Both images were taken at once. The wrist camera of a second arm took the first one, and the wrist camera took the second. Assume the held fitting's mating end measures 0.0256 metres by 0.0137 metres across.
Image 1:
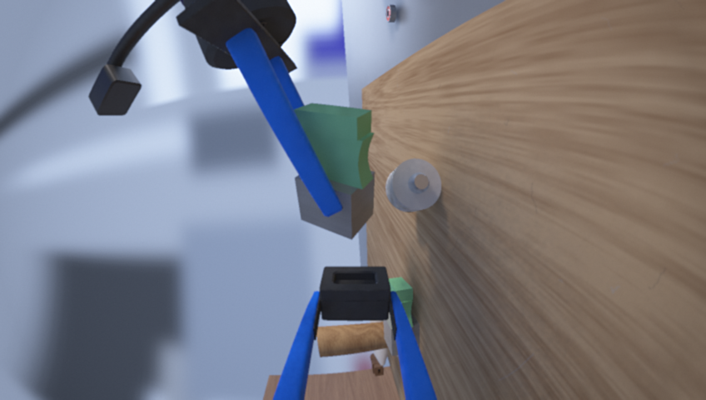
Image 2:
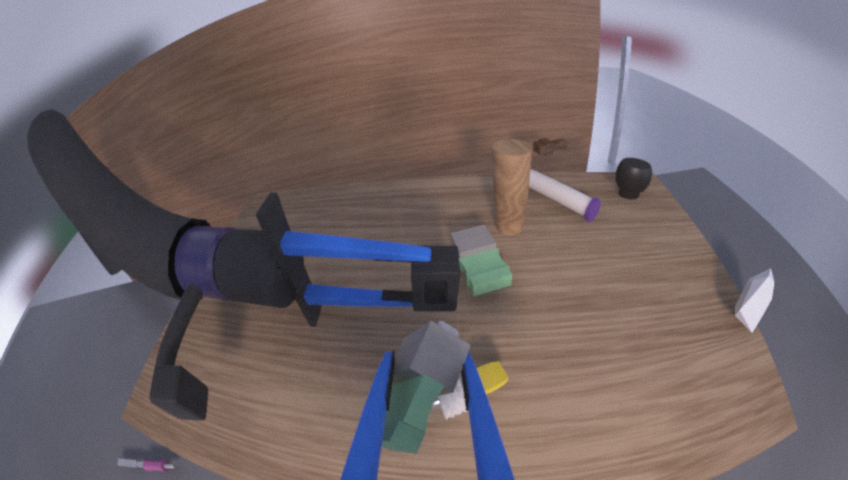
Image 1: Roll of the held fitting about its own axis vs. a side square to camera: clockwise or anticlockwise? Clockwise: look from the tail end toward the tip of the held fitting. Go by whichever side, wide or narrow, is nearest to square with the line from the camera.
clockwise
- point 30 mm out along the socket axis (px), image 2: (436, 335)
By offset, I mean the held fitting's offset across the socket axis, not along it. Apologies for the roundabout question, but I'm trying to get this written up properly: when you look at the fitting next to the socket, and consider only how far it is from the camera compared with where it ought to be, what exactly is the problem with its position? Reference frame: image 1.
It's too far from the camera
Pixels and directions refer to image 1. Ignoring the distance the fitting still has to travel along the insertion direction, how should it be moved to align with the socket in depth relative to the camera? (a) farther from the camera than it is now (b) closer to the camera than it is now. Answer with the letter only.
b
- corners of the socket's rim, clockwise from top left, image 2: (423, 281), (447, 281), (445, 305), (424, 305)
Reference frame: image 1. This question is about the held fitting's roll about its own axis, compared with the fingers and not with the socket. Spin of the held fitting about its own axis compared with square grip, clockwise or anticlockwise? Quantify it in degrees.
clockwise, 30°
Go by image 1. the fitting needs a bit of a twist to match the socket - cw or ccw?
ccw
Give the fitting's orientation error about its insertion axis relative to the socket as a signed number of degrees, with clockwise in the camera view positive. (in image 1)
30°
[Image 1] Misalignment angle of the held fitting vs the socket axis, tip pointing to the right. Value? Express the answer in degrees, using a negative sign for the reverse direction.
1
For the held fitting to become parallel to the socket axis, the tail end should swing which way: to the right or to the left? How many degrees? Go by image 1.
right, 1°
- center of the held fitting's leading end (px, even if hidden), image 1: (337, 225)
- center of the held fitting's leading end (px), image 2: (439, 332)
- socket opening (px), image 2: (435, 294)
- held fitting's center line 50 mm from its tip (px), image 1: (333, 144)
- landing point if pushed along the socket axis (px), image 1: (339, 276)
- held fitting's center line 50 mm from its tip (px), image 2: (403, 414)
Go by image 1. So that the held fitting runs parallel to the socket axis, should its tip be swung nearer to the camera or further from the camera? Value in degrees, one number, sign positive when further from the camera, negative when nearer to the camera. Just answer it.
-21
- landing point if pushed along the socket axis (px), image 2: (437, 284)
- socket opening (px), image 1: (355, 277)
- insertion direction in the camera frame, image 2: [0.00, -0.69, 0.73]
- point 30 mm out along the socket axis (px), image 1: (355, 232)
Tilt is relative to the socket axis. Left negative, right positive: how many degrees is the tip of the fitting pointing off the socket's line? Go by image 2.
21°
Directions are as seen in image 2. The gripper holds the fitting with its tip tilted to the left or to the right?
The tip is tilted to the right.
